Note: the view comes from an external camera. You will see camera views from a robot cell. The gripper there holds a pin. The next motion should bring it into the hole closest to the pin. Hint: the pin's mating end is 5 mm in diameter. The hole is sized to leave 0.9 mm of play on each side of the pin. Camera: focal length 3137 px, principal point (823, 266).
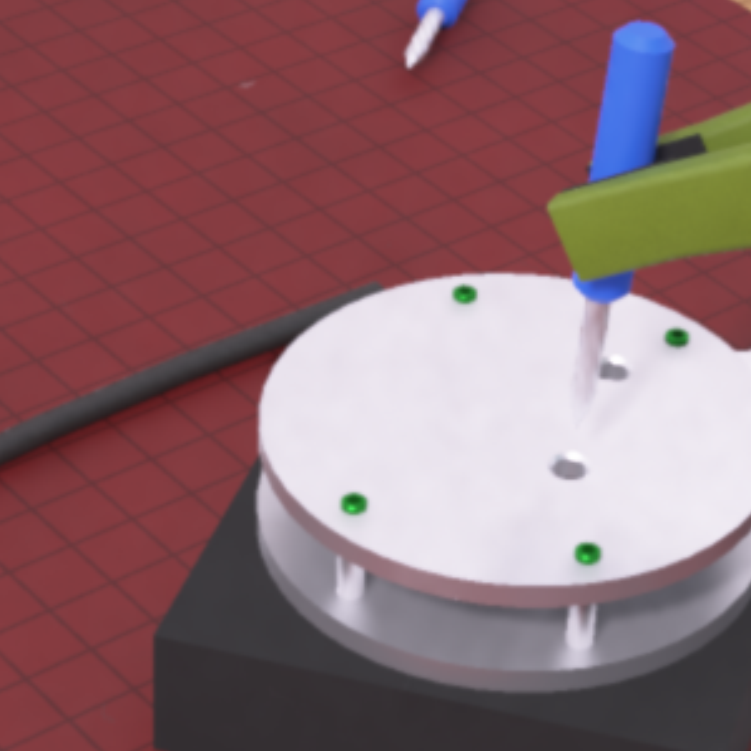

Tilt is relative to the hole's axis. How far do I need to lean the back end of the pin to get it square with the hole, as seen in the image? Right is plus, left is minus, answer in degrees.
-4.1°
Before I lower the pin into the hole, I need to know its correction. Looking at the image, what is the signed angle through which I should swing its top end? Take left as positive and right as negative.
4.1°
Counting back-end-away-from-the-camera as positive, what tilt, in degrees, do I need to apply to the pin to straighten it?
-5.9 degrees
